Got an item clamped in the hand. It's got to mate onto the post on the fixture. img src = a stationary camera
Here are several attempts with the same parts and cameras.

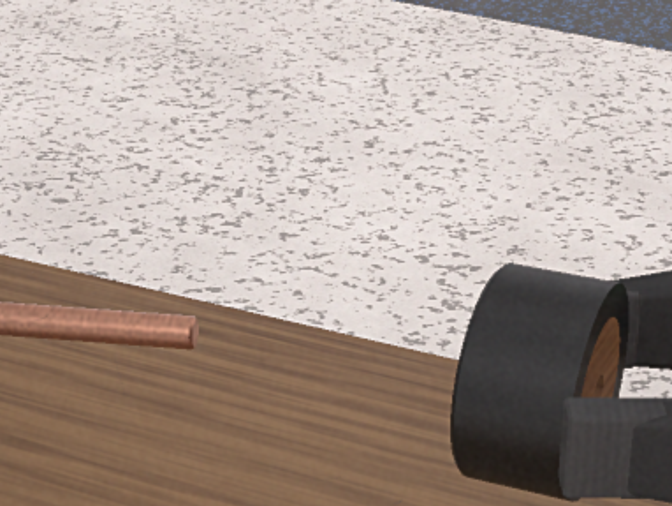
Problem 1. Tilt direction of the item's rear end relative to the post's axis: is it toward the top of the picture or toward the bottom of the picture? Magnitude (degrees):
7° down
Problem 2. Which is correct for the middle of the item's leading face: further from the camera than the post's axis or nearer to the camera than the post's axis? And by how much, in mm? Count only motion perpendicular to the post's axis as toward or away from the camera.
4.6 mm nearer
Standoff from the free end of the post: 48.7 mm

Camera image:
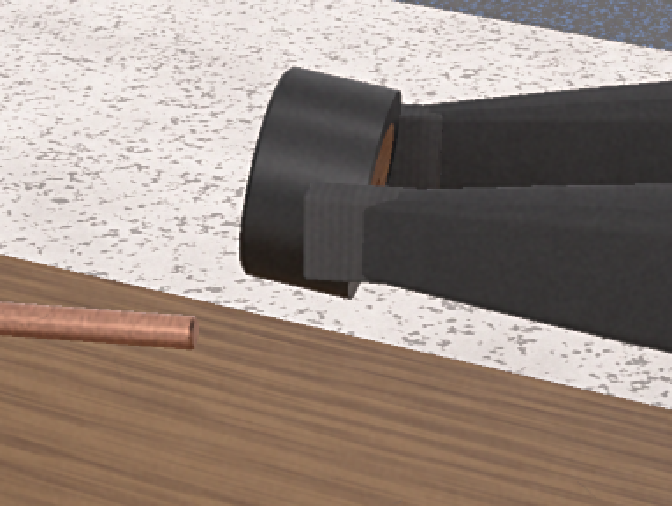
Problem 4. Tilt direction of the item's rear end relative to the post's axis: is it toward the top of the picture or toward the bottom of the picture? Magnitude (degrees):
10° down
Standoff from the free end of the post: 10.3 mm

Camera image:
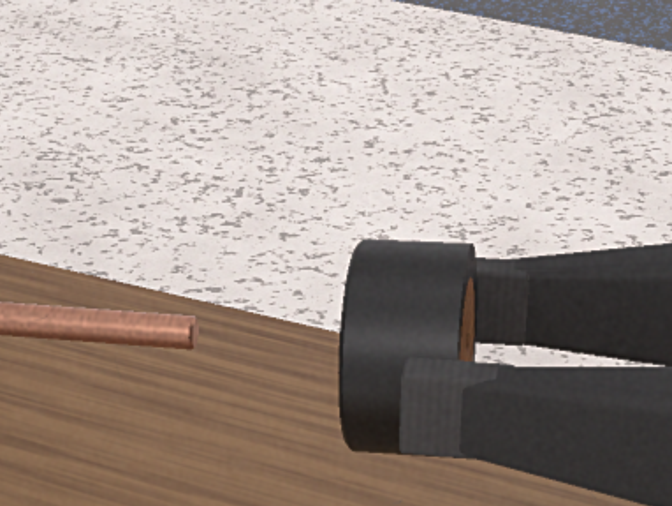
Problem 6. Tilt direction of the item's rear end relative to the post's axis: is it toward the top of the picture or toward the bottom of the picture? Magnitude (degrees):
1° up
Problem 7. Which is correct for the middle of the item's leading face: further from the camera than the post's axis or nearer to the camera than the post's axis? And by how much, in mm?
0.1 mm nearer
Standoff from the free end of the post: 26.8 mm
